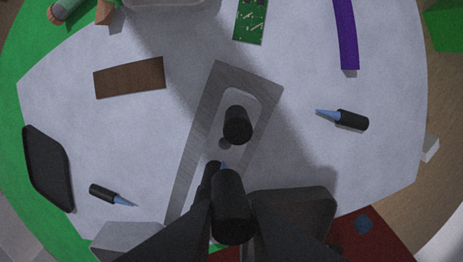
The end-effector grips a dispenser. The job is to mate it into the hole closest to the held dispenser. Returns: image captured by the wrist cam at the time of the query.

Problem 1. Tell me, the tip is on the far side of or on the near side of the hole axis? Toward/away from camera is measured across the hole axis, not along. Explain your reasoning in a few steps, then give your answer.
Tip at x=223, y=162, hole at x=224, y=143
Gap along the axis ≈ 23.8 mm
Pushed straight in, it lands at x=224, y=149
Its miss has a component of 6.4 px to the far side
Scale that way ≈ 1.09 px/mm
Offset = 6.4 / 1.09 = 5.9 mm
Answer: Far side
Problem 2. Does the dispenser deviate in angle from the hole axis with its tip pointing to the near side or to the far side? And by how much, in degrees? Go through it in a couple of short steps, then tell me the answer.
Tip at x=223, y=162
50 mm back along its center line: x=228, y=199
If it were straight, that would be at x=219, y=205
The difference has a component of 6.1 px to the near side
At about 1.5 px/mm, that's 6.1 / 1.5 = 4.1 mm
Its tail end leans asin(4.1 / 50) = 5° that way, so its tip points to the far side
Answer: 5° to the far side
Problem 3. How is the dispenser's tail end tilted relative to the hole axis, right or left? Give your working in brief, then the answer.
Tip at x=223, y=162
50 mm back along its center line: x=228, y=199
If it were straight, that would be at x=219, y=205
The difference has a component of 8.7 px right
At about 1.98 px/mm, that's 8.7 / 1.98 = 4.4 mm
Its tail end leans asin(4.4 / 50) = 5° that way, so its tip points left
Answer: Right
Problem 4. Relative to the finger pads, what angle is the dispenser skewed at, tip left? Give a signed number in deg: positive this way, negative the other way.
+5
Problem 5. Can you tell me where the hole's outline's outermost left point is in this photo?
x=218, y=142
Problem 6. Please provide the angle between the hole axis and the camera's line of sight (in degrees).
21
